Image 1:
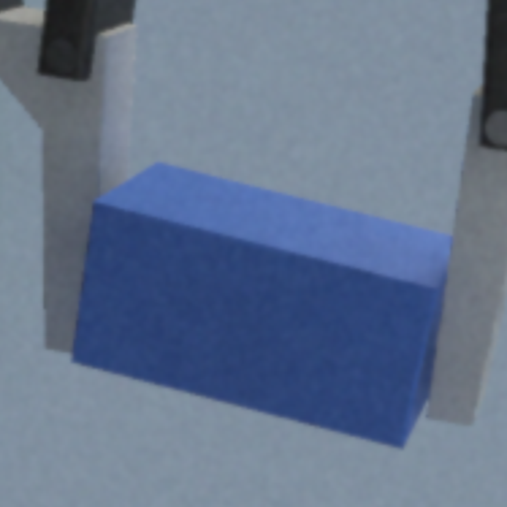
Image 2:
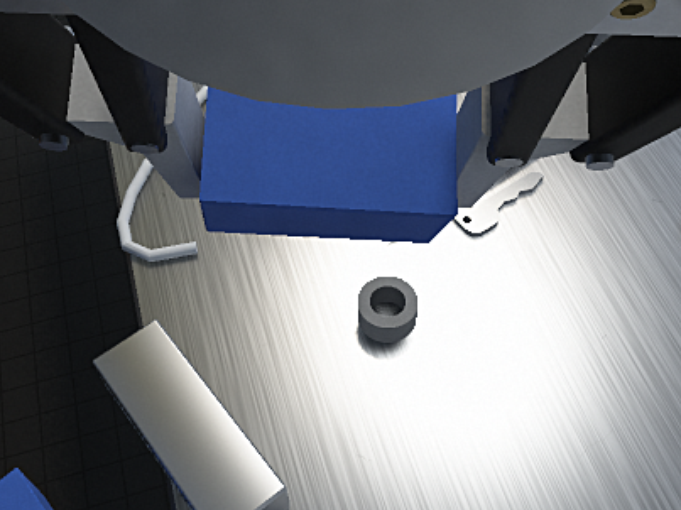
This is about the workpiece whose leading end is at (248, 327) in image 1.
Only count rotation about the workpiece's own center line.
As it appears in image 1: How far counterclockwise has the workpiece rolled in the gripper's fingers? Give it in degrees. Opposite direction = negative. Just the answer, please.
-5
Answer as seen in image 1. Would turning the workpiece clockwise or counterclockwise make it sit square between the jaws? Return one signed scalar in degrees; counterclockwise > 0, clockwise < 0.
5
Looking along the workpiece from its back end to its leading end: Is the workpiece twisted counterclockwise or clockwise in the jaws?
Counterclockwise
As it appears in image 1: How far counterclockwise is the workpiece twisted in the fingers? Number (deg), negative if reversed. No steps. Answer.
-5
